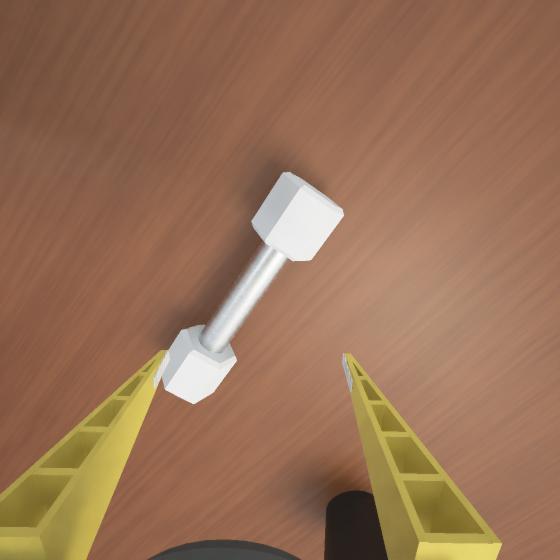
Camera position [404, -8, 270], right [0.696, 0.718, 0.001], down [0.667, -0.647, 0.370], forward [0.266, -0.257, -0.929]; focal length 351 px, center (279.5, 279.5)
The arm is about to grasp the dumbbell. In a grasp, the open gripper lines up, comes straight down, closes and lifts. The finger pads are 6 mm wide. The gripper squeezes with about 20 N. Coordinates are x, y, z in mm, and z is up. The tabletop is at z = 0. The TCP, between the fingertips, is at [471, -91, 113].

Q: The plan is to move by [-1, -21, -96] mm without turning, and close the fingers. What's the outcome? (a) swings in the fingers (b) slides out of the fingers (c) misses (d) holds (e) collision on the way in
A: a

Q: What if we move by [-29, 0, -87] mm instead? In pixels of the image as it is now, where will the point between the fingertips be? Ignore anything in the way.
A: [235, 264]

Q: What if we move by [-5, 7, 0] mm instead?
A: [258, 343]
